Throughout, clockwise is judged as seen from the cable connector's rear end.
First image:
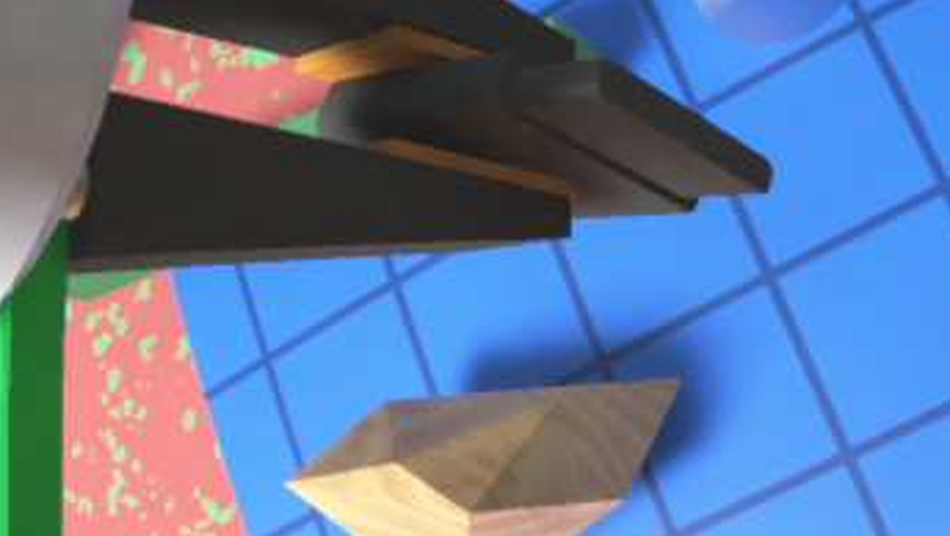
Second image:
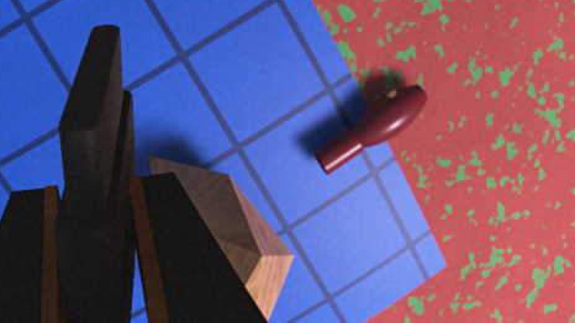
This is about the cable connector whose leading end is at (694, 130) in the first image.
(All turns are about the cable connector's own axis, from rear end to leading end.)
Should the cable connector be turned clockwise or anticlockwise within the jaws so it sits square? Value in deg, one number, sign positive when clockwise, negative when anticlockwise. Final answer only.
8.5
